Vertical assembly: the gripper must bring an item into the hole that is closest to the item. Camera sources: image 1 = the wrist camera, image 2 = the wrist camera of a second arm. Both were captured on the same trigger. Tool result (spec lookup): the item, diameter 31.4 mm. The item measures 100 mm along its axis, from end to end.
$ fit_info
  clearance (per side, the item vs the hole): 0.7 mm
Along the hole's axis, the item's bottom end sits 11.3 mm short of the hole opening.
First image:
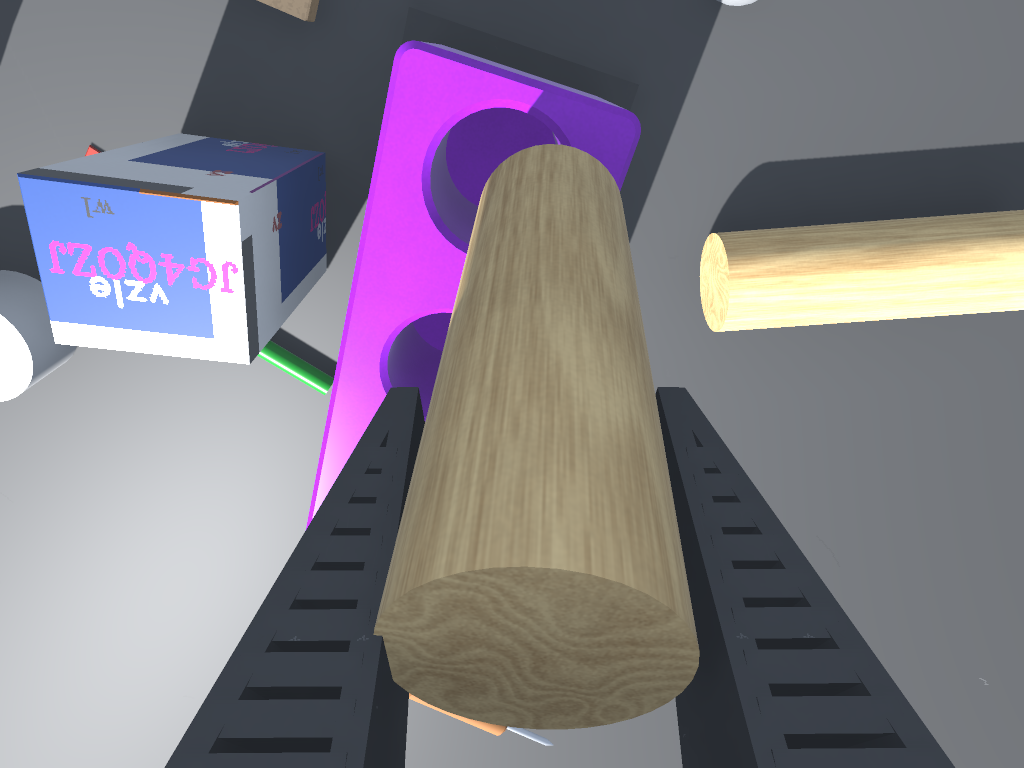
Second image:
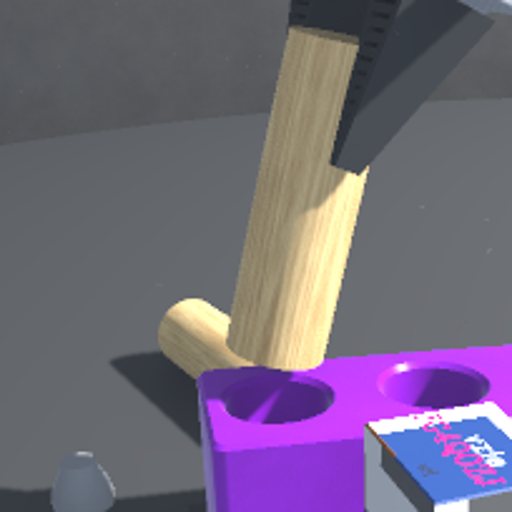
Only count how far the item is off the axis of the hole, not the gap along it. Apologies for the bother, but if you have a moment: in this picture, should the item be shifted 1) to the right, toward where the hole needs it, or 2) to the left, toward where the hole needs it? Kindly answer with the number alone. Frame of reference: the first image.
2
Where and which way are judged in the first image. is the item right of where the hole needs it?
yes
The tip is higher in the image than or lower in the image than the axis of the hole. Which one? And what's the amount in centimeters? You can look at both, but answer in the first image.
Lower, 0.5 cm
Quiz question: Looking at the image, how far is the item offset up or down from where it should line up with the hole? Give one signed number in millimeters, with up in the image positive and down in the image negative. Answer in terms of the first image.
-5 mm
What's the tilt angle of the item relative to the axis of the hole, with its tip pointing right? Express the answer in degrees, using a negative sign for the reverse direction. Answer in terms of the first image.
4
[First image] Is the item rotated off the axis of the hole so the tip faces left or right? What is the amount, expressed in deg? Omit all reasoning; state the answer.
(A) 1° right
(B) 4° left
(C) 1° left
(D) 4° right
D
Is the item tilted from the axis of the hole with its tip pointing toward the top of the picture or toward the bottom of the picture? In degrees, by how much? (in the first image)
Up, 12°
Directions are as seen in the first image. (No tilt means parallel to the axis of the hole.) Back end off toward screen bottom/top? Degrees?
Toward screen bottom, 12°
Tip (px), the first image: [550, 216]
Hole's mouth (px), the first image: [500, 185]
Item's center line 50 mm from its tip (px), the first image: [545, 353]
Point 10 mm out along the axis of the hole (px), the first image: [500, 193]
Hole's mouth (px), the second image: [277, 397]
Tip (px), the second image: [274, 349]
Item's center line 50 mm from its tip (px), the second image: [307, 198]
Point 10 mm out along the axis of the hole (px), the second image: [276, 368]
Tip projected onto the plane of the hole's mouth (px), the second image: [275, 381]
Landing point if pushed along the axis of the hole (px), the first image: [547, 205]
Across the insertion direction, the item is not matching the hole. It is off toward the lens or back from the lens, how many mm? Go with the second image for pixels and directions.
Back from the lens, 12 mm.
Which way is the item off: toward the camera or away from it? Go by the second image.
Away from the camera, 12 mm.
